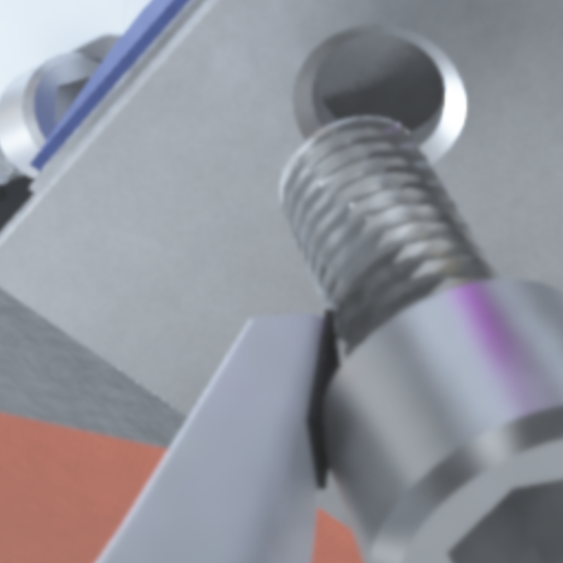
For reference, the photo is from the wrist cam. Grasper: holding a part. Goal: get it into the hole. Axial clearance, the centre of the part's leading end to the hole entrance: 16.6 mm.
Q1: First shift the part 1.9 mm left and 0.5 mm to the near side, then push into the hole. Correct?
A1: Not yet. That move goes the wrong way. Tilt the part's tail end 24 degrees left and 8 degrees to the near side, pivoting on its tip. Shift the part 1.9 mm right and 0.5 mm to the near side. Then guide it straight in.
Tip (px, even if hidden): (350, 174)
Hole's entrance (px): (378, 104)
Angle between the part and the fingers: 25 degrees
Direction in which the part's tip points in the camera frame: [-0.35, -0.54, 0.77]
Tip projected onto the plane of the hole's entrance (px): (362, 105)
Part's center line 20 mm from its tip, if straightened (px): (330, 284)
